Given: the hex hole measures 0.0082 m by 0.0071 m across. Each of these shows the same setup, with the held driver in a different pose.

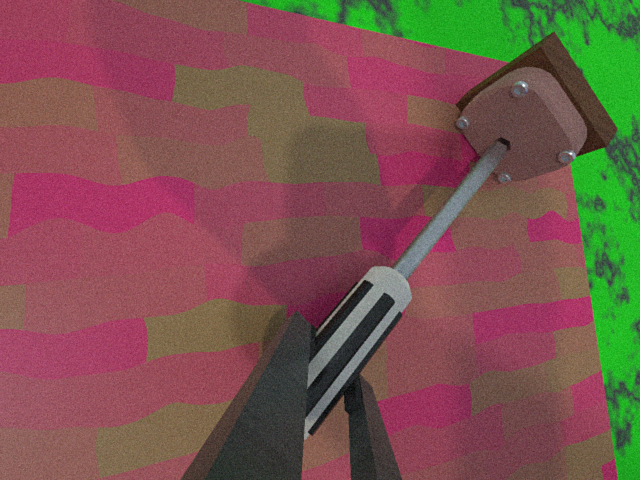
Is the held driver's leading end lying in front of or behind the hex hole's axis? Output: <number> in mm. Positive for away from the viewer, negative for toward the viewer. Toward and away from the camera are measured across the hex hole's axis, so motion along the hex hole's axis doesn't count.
0.0

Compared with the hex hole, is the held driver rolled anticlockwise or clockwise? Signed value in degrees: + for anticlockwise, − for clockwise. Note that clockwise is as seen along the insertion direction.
0

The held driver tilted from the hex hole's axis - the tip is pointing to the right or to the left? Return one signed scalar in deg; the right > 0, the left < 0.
0

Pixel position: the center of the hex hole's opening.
(502, 145)

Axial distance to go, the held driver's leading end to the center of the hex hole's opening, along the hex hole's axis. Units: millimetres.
2.4 mm

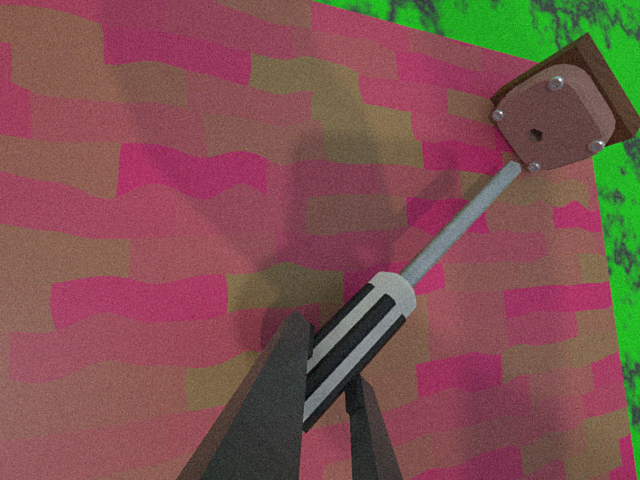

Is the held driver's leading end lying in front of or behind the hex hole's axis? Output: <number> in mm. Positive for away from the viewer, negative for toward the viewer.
-3.1

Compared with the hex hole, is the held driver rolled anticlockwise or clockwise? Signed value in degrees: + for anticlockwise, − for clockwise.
+12

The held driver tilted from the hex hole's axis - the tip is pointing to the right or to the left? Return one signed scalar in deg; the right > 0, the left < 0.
+3

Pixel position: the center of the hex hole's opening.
(534, 136)

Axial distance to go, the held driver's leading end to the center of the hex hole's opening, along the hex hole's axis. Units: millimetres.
27.8 mm

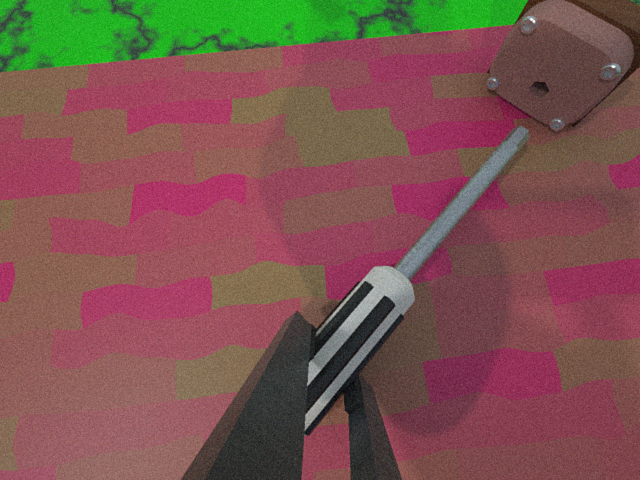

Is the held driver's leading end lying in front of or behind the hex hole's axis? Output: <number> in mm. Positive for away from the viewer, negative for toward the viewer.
+0.3

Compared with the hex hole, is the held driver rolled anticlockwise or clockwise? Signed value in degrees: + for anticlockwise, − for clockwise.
-23

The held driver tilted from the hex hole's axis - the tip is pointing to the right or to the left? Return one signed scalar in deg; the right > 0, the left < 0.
0

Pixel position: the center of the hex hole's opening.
(539, 89)

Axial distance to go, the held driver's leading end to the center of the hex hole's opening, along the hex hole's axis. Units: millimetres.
22.9 mm

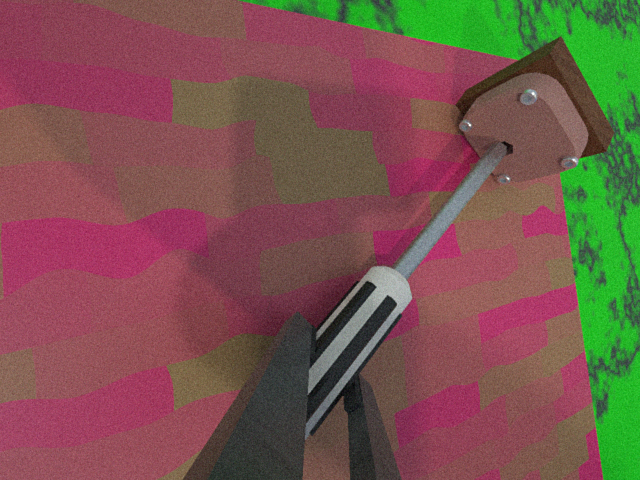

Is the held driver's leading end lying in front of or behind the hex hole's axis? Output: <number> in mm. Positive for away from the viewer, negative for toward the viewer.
-1.3

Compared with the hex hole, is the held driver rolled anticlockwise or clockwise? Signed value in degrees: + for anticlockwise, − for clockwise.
-3

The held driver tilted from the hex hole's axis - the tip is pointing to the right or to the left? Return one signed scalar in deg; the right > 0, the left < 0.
+5

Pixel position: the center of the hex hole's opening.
(504, 148)

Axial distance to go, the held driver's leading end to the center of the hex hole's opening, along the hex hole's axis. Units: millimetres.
2.4 mm

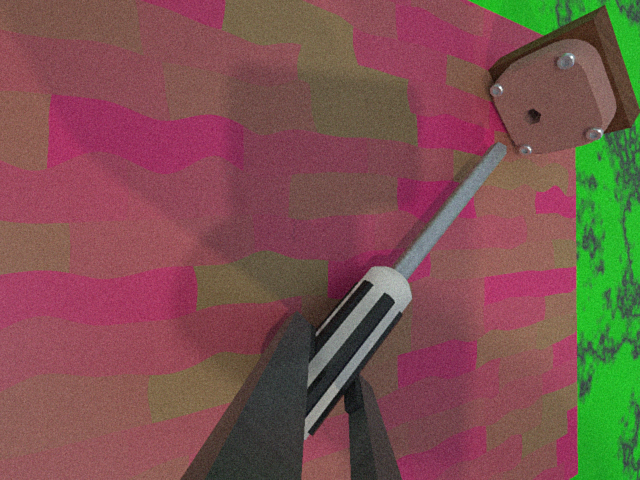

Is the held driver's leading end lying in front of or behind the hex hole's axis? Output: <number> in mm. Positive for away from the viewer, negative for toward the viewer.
+3.4

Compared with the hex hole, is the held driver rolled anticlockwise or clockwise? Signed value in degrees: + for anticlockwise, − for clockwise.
+10

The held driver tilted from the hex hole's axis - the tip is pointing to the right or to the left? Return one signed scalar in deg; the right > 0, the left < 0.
0

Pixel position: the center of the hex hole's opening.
(531, 116)

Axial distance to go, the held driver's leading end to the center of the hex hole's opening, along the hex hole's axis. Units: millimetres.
22.8 mm

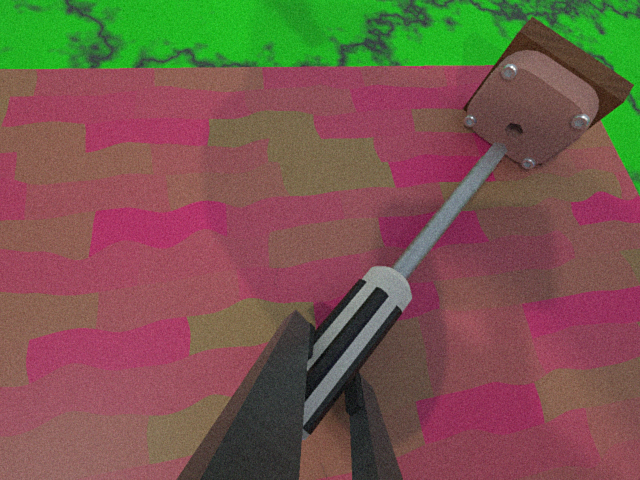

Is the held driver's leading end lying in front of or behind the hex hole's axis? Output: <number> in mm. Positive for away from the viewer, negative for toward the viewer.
+2.1

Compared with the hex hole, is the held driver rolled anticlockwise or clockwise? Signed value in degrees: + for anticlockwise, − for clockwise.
+2

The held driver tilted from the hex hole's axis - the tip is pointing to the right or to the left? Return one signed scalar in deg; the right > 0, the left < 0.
+1

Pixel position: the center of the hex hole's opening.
(513, 130)

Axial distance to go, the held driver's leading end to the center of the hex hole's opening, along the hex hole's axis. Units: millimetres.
11.0 mm

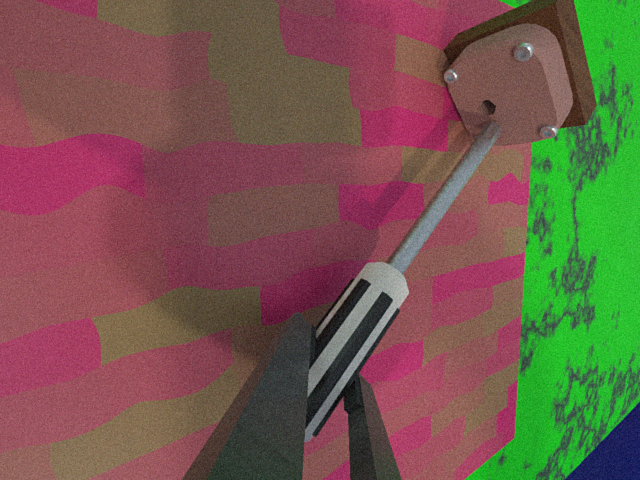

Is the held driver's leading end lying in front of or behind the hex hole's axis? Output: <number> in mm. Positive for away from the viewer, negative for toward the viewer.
+5.0

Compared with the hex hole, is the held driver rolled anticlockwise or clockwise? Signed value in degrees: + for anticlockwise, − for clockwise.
+12

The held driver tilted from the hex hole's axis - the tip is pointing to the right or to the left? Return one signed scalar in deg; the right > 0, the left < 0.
0

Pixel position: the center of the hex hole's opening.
(486, 108)

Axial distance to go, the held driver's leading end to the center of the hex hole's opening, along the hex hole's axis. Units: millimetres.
2.0 mm

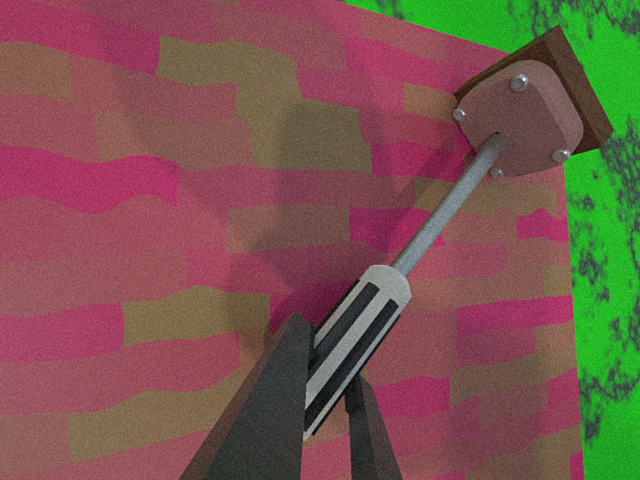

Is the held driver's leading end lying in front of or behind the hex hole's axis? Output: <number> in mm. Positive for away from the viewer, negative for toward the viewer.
-1.3

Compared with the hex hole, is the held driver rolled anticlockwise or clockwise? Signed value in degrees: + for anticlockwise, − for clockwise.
-16

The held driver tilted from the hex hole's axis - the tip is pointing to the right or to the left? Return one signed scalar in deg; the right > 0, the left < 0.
-3

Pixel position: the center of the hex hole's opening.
(497, 139)

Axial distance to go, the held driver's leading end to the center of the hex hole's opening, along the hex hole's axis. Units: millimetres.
0.5 mm
